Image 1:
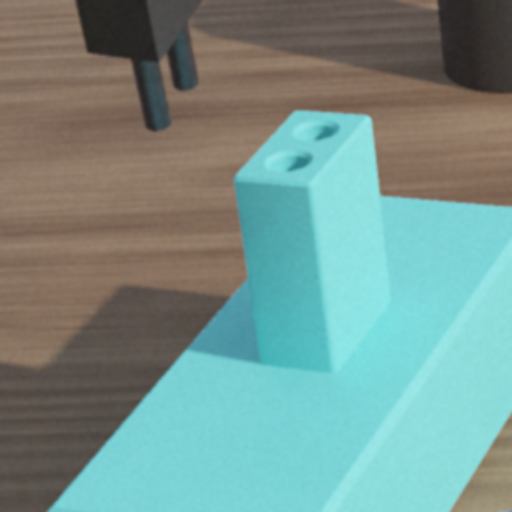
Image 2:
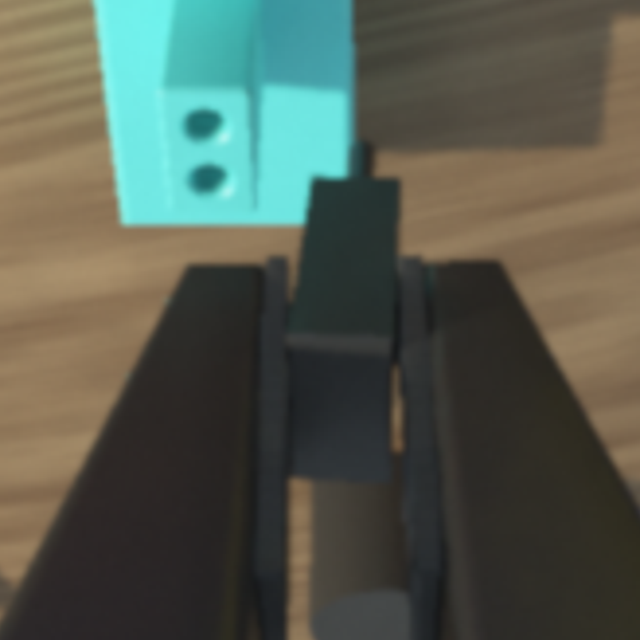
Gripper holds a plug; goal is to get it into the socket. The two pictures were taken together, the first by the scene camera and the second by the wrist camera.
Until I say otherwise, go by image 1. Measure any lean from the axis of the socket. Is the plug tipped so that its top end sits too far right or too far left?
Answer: left
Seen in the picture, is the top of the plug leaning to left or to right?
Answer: left
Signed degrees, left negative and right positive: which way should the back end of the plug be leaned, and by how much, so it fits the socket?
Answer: +2°
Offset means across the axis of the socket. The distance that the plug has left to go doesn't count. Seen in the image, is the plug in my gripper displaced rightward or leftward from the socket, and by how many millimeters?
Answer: Leftward, 14.2 mm
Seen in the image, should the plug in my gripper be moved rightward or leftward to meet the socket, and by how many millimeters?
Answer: Rightward, 14.2 mm
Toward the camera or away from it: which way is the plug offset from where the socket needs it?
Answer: Away
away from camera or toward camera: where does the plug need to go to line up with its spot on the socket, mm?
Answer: toward camera, 8.9 mm
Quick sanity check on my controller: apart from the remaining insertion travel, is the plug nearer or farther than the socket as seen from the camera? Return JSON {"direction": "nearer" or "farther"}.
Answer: {"direction": "farther"}
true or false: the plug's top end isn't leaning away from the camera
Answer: true
